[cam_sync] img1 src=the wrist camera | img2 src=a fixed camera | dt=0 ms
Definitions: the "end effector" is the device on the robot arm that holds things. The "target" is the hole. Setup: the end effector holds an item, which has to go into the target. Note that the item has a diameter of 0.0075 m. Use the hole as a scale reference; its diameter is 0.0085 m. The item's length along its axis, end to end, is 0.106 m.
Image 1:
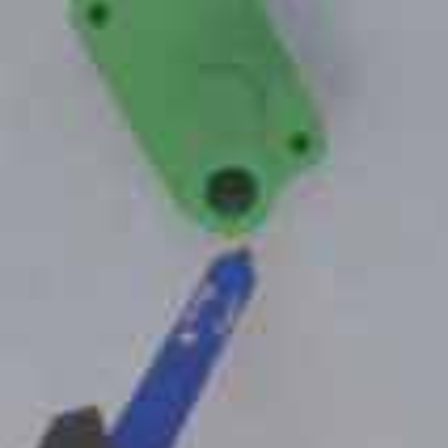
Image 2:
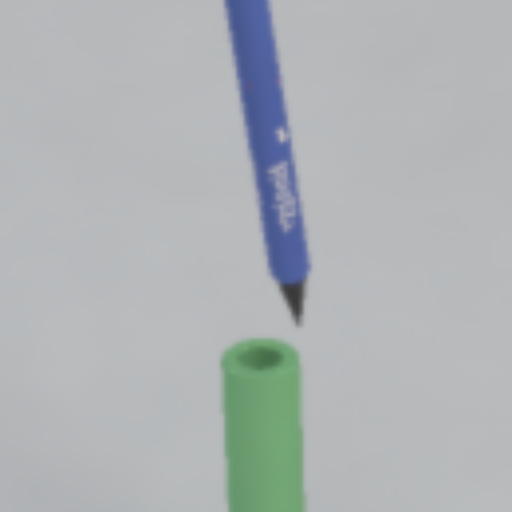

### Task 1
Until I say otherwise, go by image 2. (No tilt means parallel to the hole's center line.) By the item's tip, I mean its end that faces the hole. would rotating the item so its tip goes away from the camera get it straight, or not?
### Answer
no
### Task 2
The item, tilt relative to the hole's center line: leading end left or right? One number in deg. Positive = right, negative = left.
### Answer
6
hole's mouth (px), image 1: (231, 192)
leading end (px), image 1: (247, 248)
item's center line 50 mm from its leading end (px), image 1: (181, 368)
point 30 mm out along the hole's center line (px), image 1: (242, 260)
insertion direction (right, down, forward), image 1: [0.00, -0.51, 0.86]
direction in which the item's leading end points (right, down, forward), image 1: [0.24, -0.47, 0.85]
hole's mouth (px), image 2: (260, 357)
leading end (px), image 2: (299, 325)
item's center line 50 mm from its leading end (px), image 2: (265, 117)
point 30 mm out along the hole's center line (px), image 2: (255, 214)
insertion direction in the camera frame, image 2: [0.04, 0.85, 0.52]
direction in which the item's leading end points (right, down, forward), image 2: [0.14, 0.71, 0.69]
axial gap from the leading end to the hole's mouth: 6.4 mm
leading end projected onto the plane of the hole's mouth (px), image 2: (299, 354)
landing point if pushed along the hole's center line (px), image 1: (245, 234)
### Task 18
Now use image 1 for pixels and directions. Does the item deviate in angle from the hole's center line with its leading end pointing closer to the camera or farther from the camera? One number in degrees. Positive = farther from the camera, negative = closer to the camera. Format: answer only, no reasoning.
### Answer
4
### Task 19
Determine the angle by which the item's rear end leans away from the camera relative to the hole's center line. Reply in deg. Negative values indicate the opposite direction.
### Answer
-4
